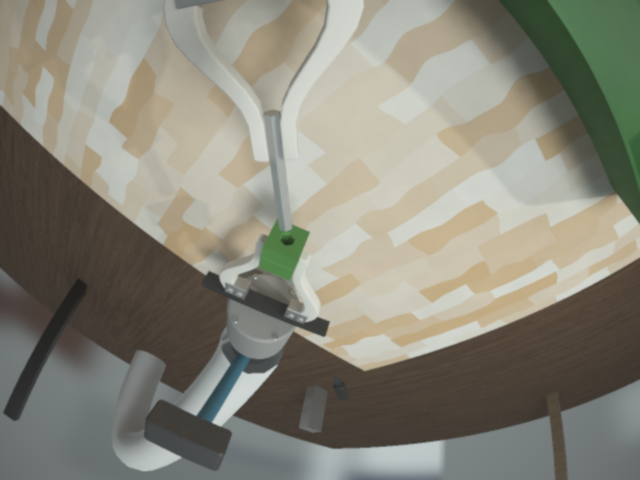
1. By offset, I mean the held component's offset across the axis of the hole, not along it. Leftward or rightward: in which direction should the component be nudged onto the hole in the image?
Rightward
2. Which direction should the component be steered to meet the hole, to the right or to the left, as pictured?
It should be steered to the right.
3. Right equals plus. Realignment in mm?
2.7 mm
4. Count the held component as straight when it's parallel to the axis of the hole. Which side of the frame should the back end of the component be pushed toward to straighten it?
Right
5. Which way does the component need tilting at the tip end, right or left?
Left
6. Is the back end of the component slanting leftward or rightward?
It slants leftward.
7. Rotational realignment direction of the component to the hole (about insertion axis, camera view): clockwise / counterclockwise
clockwise
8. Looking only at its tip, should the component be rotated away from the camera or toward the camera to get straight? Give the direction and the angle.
Away from the camera, 2°
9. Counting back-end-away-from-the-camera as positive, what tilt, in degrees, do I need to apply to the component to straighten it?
-2 degrees
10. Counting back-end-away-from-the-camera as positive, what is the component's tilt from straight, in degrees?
2 degrees
